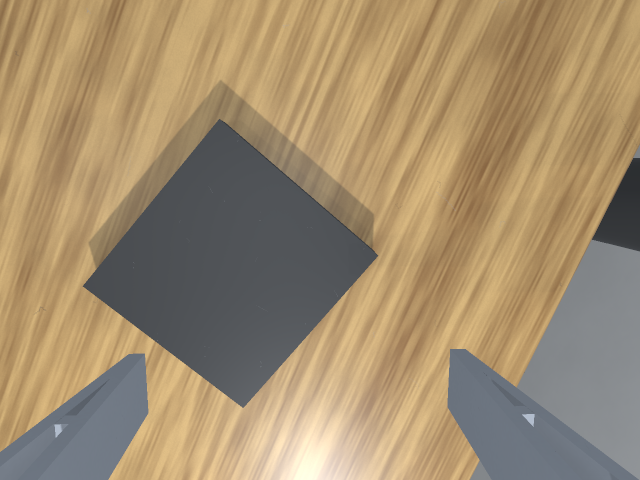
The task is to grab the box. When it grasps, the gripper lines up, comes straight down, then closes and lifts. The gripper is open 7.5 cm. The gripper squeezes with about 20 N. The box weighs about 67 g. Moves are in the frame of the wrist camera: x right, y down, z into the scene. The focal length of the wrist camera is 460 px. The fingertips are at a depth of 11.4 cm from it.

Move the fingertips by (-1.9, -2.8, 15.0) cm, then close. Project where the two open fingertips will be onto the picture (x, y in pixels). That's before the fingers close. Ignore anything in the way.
(213, 252) and (344, 251)

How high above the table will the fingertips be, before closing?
0.8 cm

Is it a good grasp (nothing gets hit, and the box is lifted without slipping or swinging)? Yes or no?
No

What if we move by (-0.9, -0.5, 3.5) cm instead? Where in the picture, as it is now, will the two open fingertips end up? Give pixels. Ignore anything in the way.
(159, 334) and (390, 331)

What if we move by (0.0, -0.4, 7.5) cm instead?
(216, 315) and (398, 313)

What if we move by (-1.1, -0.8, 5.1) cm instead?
(171, 315) and (380, 312)

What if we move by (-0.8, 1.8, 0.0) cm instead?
(115, 457) and (418, 449)

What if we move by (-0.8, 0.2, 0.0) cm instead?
(115, 390) and (417, 384)

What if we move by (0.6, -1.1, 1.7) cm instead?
(191, 326) and (452, 322)

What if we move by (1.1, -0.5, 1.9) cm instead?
(211, 344) and (468, 340)

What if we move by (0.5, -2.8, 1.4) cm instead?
(182, 266) and (452, 264)
